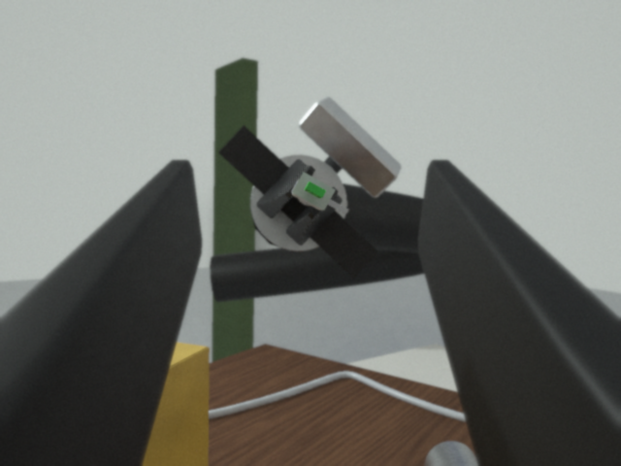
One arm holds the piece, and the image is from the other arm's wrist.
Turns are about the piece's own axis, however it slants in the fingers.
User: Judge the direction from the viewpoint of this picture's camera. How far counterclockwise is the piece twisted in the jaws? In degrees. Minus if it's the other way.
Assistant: 14
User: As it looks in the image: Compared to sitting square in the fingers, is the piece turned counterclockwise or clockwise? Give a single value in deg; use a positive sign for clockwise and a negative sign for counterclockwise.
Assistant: -14
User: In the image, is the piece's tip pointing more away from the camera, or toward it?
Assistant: Toward
